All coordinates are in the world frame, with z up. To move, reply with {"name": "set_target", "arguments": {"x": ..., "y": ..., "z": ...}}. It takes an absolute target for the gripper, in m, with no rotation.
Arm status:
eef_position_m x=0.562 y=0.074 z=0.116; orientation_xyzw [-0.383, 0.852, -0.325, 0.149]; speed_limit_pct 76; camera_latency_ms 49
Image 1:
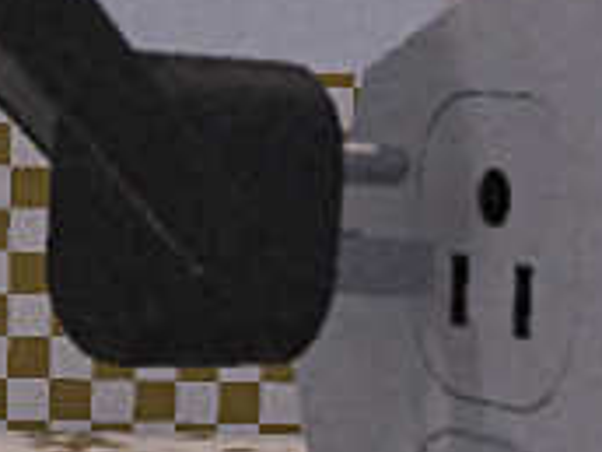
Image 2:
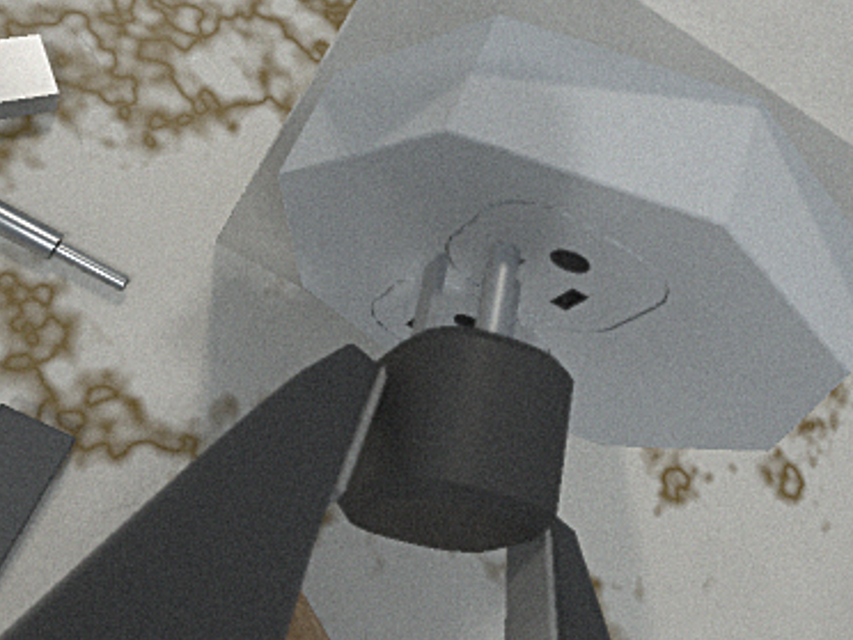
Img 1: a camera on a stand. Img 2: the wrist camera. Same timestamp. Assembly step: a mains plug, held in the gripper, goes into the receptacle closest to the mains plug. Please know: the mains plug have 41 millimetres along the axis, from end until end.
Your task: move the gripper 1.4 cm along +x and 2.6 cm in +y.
{"name": "set_target", "arguments": {"x": 0.576, "y": 0.100, "z": 0.116}}
